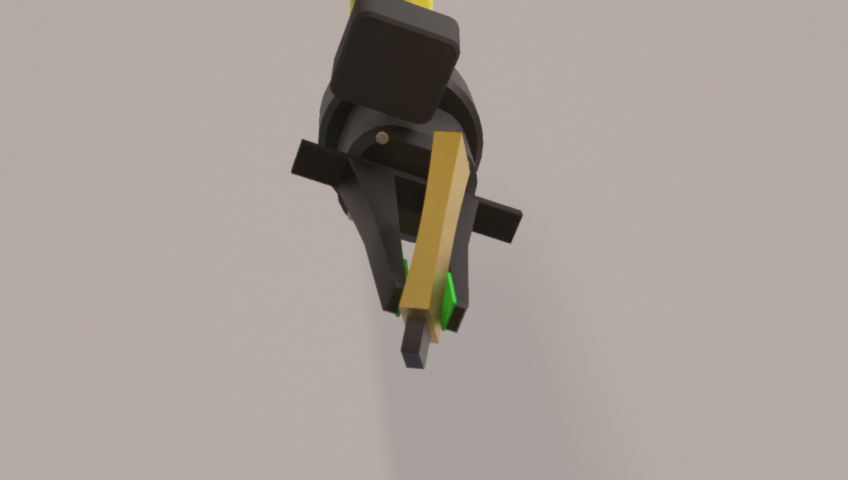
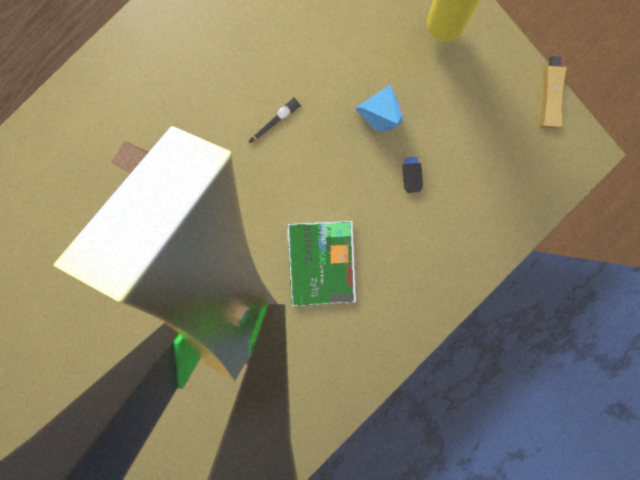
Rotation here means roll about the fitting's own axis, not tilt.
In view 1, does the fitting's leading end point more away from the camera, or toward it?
Toward
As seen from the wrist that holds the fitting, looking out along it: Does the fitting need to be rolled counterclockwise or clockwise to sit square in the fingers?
Counterclockwise
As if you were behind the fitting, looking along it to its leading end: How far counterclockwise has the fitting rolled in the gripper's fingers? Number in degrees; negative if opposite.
-27
